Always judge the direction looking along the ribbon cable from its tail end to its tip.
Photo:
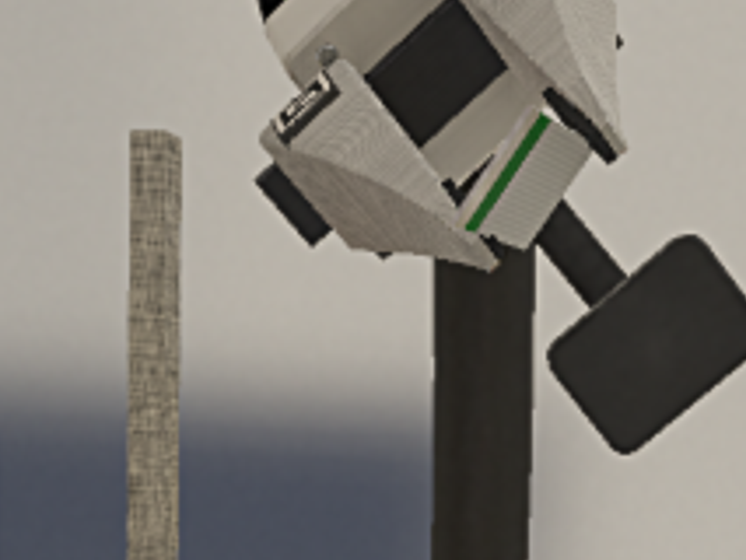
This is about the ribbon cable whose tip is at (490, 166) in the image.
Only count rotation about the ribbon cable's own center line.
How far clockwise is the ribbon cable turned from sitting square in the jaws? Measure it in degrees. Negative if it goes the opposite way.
11
